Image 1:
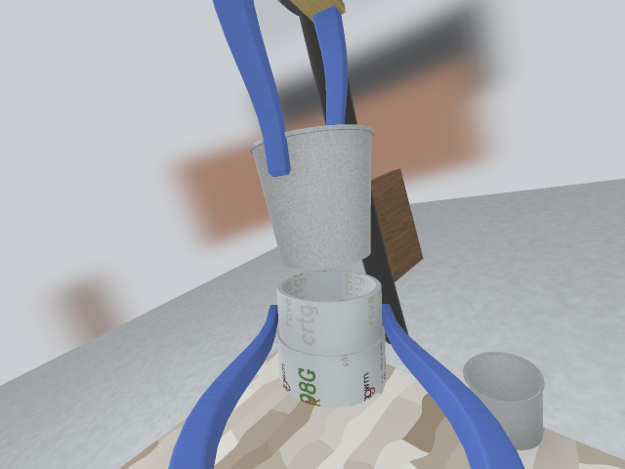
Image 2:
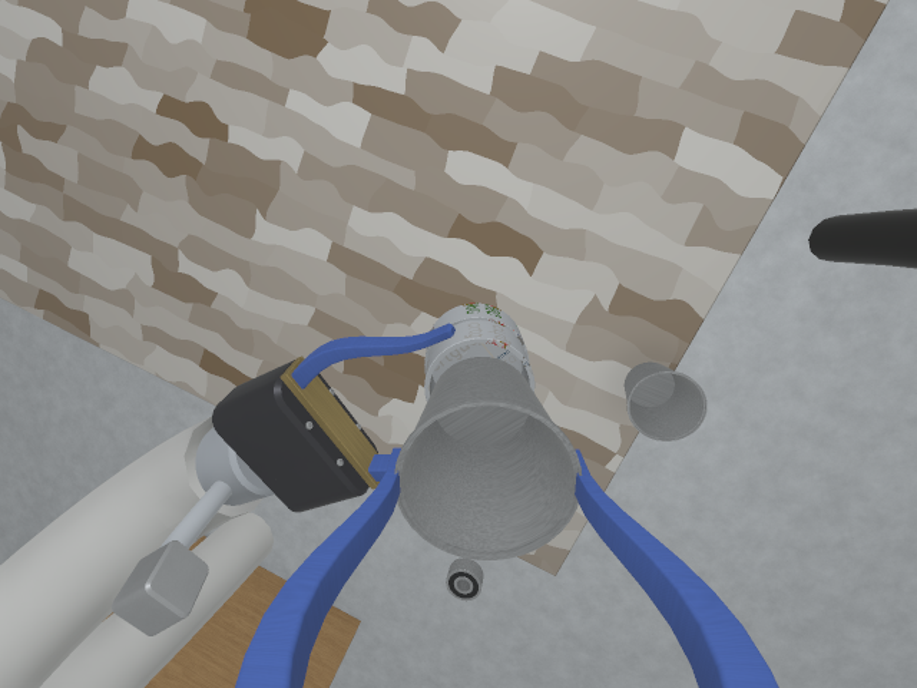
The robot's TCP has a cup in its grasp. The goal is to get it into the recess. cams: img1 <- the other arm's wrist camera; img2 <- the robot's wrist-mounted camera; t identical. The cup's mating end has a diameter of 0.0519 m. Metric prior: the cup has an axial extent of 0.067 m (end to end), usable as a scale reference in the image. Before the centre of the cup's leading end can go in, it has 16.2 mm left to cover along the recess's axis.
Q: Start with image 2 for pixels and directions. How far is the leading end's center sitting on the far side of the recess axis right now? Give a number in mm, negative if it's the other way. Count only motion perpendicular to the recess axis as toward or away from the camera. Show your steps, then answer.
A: Image 2: leading end at [481, 403], recess at [479, 389]
Image 1: leading end at [325, 256], recess at [328, 283]
Let g be the gap along the axis, d the offset away from image 2's camera, and s the offset to the right in image 2
s ≈ 0.1 mm
In image 2 it looks 7.3 mm out along the axis: 0.5 g + 0.87 d = 7.3
In image 1 it looks 15.6 mm out along the axis: 0.95 g - 0.1 d + 0.28 s = 15.6
Solving: g = 16.3 mm, d = -1.0 mm
Answer: -1.0

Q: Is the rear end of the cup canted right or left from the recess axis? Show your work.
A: Leading end at [481, 403]
50 mm back along its center line: [485, 460]
If it were straight, that would be at [489, 467]
The difference has a component of 3.3 px left
At about 2.45 px/mm, that's 3.3 / 2.45 = 1.3 mm
Its rear end leans asin(1.3 / 50) = 1° that way, so its leading end points right
Answer: left
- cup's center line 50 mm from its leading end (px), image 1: [314, 171]
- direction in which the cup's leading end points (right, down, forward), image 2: [0.04, -0.31, 0.95]
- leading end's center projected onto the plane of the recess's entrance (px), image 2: [479, 387]
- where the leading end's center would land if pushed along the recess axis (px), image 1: [326, 283]

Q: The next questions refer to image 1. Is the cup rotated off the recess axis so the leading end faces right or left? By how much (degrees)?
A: right, 5 degrees

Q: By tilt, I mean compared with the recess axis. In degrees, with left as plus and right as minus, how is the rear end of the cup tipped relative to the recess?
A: +5°
